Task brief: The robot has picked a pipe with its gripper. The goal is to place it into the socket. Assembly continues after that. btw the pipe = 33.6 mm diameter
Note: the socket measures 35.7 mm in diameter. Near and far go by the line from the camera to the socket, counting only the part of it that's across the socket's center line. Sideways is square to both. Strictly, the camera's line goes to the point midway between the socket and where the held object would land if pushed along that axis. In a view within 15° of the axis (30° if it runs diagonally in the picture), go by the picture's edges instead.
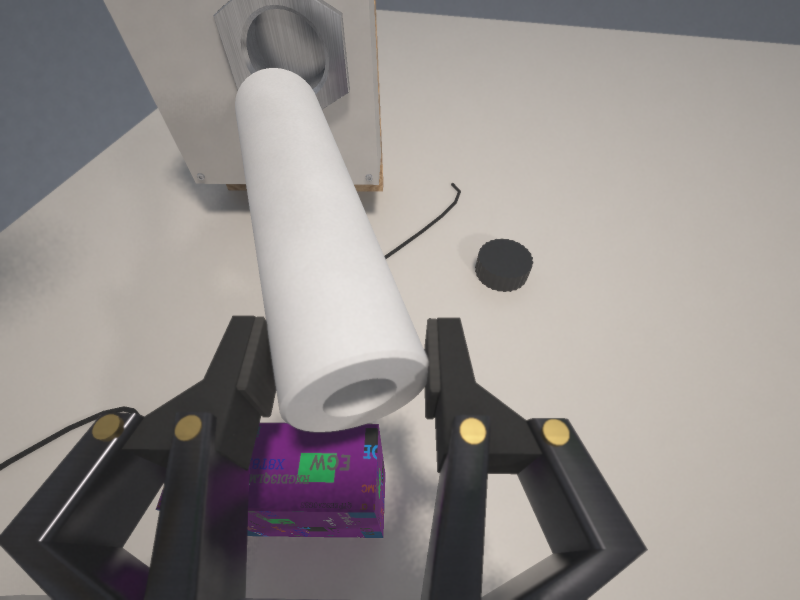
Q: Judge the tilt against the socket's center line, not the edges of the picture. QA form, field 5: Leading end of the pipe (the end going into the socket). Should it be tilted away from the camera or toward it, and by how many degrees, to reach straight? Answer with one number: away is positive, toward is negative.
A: -11.5°
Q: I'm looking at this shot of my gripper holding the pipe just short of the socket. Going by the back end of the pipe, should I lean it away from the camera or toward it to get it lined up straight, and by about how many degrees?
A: Away from the camera, 11.5°
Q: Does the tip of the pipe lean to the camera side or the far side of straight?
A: It leans to the far side, by 11.5°.
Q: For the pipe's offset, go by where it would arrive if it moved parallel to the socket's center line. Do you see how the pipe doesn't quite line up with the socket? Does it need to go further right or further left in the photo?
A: It needs to go further left.
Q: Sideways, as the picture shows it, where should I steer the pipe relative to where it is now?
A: Further left
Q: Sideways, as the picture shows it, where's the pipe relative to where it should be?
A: Too far right
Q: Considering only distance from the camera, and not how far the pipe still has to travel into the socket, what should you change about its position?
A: Move it closer to the camera
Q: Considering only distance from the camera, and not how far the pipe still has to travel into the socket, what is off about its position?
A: It is too far from the camera
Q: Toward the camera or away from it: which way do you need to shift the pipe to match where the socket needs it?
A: Toward
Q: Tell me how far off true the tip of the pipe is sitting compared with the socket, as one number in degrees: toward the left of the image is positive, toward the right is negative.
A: 15.4°
